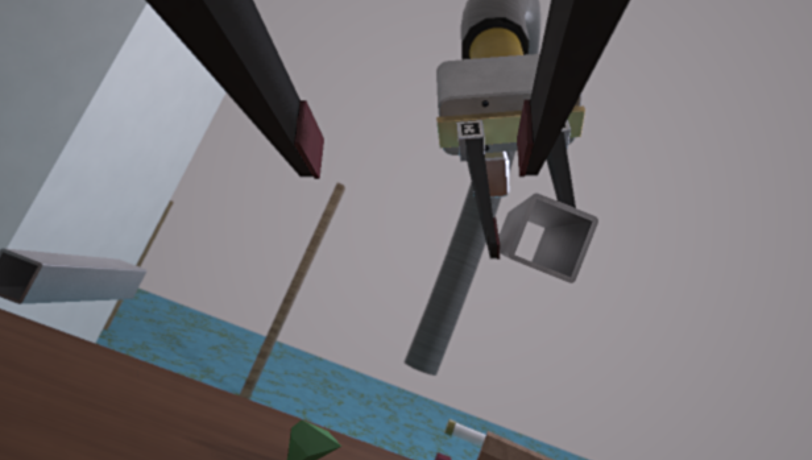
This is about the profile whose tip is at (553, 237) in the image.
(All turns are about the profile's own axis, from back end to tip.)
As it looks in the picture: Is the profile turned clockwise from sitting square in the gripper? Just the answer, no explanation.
Yes

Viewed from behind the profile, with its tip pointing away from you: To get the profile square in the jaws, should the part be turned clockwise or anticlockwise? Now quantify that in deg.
27° clockwise
